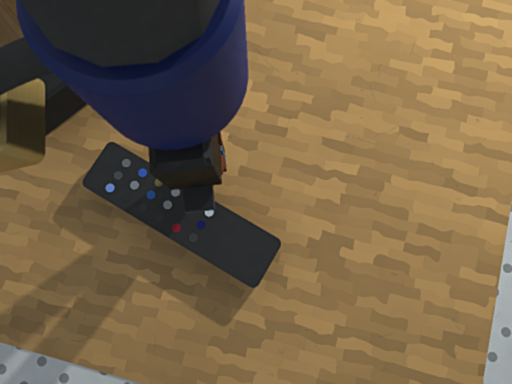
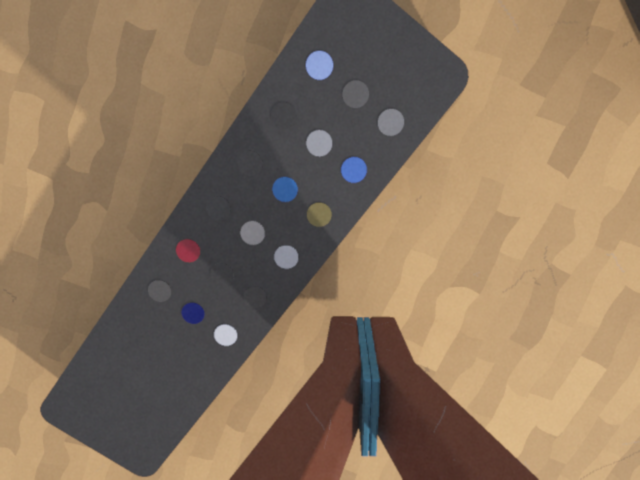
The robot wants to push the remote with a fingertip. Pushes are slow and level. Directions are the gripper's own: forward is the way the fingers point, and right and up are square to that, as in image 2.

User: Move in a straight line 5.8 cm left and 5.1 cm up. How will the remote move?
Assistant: It slides, and turns counterclockwise by about 35° (seen from above).
